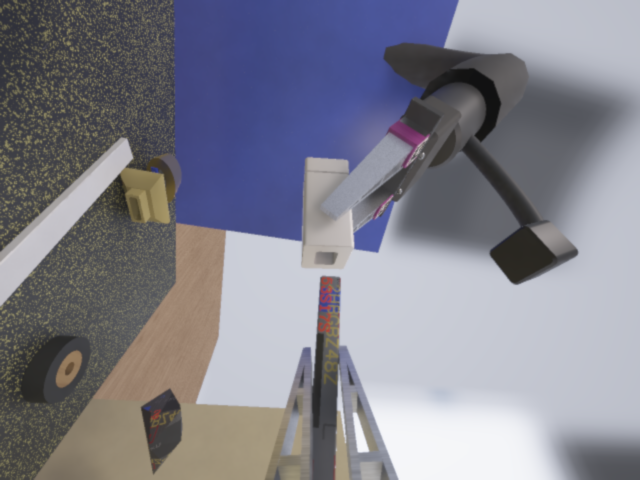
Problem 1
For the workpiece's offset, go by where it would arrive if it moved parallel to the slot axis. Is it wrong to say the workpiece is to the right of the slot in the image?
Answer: No
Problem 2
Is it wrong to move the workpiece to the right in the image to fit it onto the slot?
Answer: Yes
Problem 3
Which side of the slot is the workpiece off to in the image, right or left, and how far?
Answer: Right, 2.3 mm
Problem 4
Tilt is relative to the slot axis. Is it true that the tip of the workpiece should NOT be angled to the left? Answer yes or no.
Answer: no
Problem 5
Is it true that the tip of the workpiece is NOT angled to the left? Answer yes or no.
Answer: yes
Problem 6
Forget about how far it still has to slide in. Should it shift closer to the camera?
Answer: No
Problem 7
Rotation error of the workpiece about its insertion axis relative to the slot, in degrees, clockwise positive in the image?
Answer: -7
